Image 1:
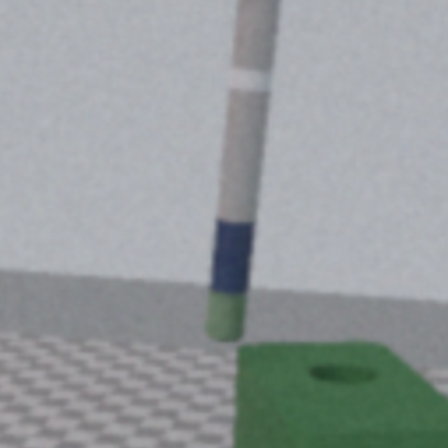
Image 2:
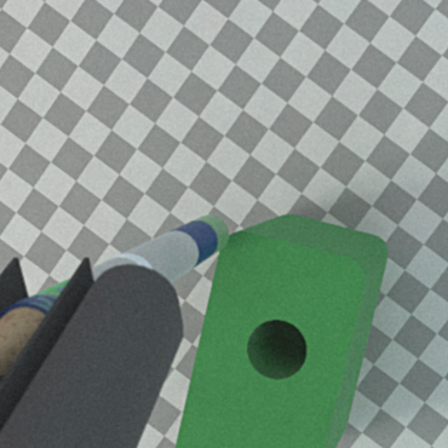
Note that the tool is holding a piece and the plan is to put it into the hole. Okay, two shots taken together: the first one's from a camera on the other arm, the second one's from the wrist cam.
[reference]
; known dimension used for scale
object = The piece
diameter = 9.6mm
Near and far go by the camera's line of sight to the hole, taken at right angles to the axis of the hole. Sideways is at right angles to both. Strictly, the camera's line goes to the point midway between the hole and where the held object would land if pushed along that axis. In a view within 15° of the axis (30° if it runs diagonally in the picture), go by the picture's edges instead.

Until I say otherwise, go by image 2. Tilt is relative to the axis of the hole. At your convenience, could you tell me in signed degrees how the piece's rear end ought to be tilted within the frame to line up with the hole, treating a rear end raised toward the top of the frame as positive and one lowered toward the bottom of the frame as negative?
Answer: +3.7°
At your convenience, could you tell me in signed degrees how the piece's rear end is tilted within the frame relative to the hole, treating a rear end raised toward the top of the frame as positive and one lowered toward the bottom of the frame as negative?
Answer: -3.7°
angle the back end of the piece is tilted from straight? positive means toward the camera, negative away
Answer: +1.7°
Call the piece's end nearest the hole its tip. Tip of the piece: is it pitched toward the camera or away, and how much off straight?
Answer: Away, 1.7°
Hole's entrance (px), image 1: (342, 373)
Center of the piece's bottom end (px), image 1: (223, 337)
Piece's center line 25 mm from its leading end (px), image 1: (234, 234)
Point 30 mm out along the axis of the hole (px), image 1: (351, 239)
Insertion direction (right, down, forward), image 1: [-0.02, 0.94, 0.34]
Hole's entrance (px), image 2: (277, 349)
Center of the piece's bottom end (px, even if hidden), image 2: (210, 233)
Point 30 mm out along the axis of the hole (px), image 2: (243, 382)
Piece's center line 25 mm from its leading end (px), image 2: (181, 250)
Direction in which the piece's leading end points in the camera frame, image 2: [0.00, -0.11, 0.99]
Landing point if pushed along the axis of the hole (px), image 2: (213, 232)
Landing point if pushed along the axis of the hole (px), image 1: (223, 346)
